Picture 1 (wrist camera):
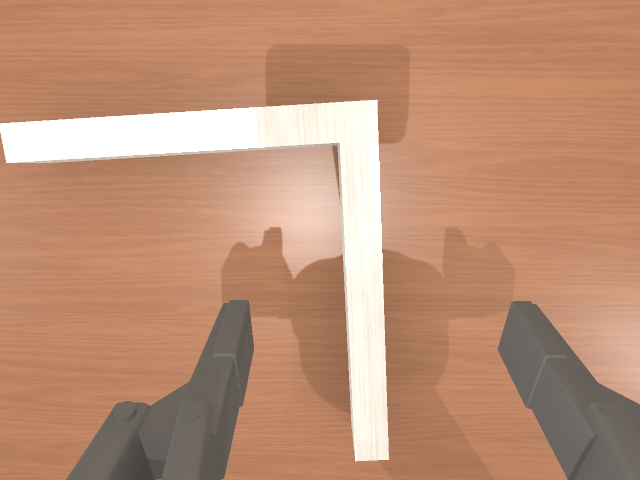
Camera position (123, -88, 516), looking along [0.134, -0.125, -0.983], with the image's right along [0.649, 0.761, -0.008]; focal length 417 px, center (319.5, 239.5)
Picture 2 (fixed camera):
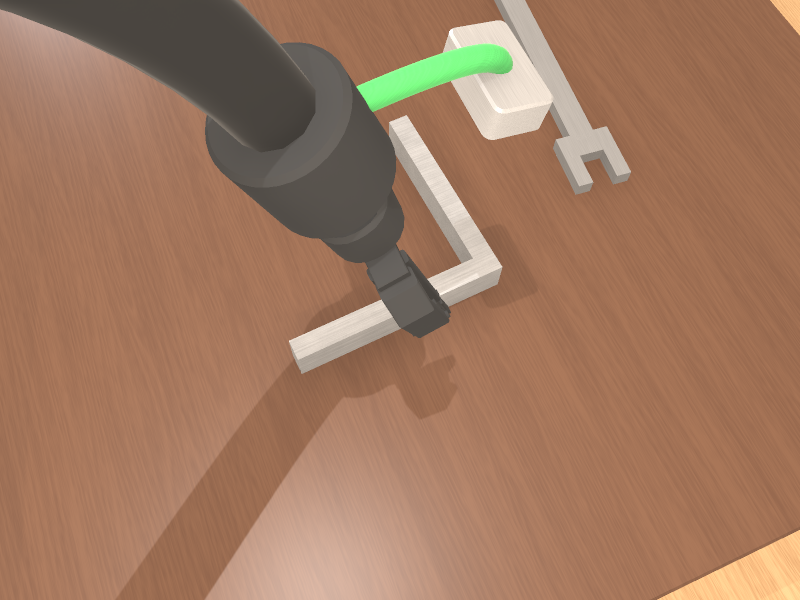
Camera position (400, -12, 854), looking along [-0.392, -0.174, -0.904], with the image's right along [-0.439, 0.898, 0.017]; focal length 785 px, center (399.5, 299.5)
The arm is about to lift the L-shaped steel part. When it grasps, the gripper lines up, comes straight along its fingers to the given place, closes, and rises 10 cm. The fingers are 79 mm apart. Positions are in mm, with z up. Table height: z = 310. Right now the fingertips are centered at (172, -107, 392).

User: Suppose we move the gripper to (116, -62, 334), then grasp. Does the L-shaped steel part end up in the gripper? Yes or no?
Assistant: No

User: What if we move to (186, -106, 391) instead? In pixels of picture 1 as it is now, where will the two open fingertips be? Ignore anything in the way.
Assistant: (285, 353) and (530, 354)
